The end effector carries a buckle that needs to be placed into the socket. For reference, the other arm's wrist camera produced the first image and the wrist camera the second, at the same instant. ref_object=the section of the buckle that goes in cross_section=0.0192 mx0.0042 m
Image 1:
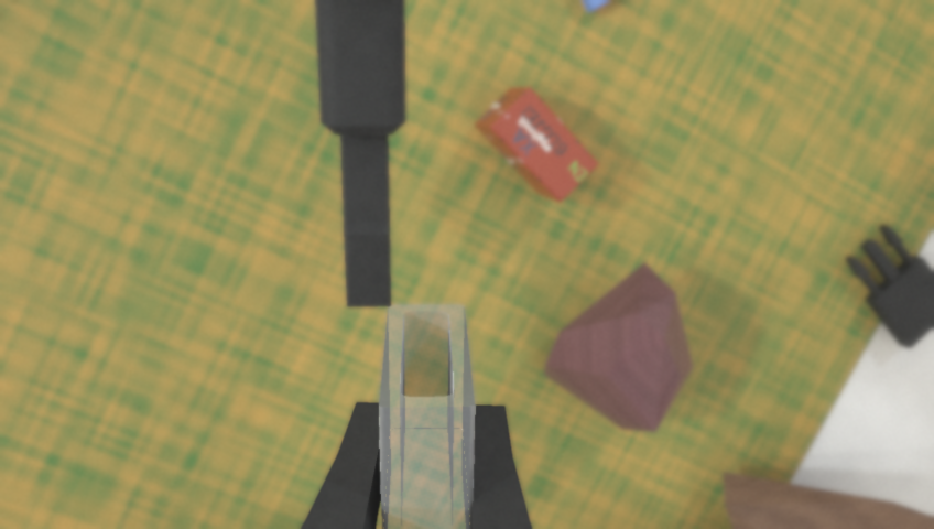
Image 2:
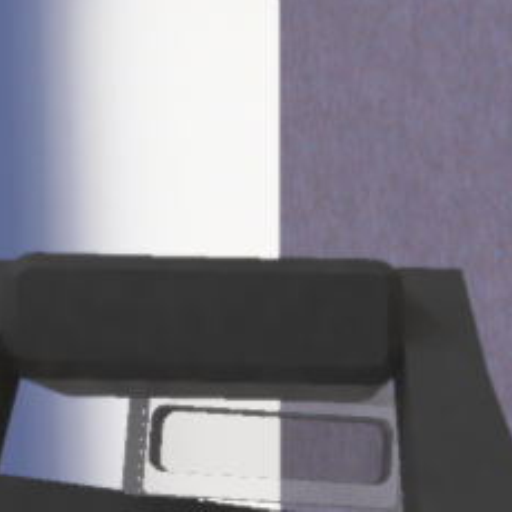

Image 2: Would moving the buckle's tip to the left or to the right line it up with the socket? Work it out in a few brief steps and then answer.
Tip at [223, 363], socket at [271, 444]
Gap along the axis ≈ 10.9 mm
Pushed straight in, it lands at [227, 371]
Its miss has a component of 43.8 px to the left
Scale that way ≈ 11.83 px/mm
Offset = 43.8 / 11.83 = 3.7 mm
=> Right
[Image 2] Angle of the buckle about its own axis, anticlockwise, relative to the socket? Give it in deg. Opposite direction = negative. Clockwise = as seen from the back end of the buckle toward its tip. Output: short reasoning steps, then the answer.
Across its tip, its midline runs from [114, 361] to [333, 365]
Matched to the socket, that would run from [114, 356] to [333, 370]
So it's rolled about 2° anticlockwise
=> 2
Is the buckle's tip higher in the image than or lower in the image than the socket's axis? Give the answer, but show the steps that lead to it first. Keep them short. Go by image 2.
Tip at [223, 363], socket at [271, 444]
Gap along the axis ≈ 10.9 mm
Pushed straight in, it lands at [227, 371]
Its miss has a component of 72.3 px toward the top of the picture
Scale that way ≈ 12.17 px/mm
Offset = 72.3 / 12.17 = 5.9 mm
=> Higher
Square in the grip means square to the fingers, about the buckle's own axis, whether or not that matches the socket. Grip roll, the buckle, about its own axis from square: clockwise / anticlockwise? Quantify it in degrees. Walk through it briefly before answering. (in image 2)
Across its tip, its midline runs from [114, 361] to [333, 365]
Square in the fingers, that would run from [114, 361] to [333, 365]
So it's rolled about 0°
=> 0°
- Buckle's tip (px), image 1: [370, 272]
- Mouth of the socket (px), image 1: [426, 349]
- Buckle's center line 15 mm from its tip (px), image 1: [366, 126]
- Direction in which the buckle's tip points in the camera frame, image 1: [-0.02, 0.93, 0.37]
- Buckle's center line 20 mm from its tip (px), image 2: [214, 343]
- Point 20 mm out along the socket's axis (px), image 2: [269, 438]
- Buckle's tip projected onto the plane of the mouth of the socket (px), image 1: [373, 367]
